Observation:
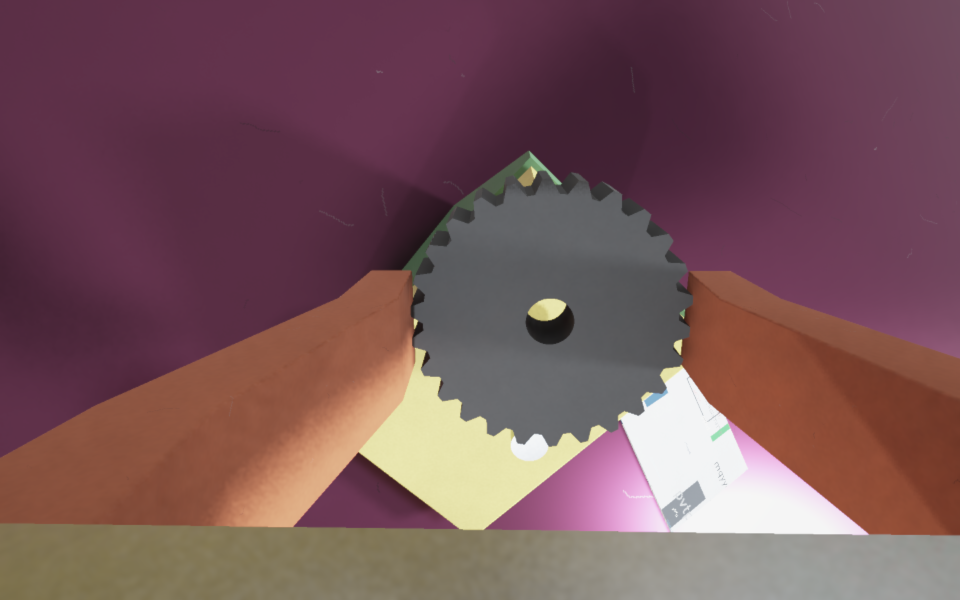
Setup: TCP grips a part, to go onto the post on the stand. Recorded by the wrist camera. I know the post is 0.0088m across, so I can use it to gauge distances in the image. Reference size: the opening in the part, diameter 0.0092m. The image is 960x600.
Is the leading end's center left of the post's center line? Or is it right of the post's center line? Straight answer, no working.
Right
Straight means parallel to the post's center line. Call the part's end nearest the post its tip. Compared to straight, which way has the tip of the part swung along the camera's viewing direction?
Away from the camera
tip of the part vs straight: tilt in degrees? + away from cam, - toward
+4°
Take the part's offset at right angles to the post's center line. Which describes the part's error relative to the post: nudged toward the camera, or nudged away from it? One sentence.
It's nudged toward the camera.
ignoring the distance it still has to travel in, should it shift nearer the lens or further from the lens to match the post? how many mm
further from the lens, 37.7 mm
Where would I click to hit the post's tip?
(529, 445)
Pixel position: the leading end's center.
(544, 300)
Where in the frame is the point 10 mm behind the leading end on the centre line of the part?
(548, 315)
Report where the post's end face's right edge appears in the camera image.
(548, 443)
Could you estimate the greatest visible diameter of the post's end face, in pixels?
37 px
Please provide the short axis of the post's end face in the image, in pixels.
31 px
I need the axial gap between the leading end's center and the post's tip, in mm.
2.3 mm
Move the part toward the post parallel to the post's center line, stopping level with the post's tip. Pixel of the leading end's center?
(544, 295)
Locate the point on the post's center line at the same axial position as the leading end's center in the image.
(529, 451)
